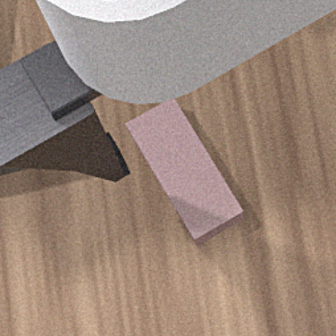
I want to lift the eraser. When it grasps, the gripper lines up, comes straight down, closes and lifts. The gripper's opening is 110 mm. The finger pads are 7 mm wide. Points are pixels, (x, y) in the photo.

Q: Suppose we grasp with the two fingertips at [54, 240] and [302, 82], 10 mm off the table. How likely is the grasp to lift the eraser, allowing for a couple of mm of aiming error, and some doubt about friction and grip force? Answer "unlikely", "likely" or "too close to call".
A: too close to call
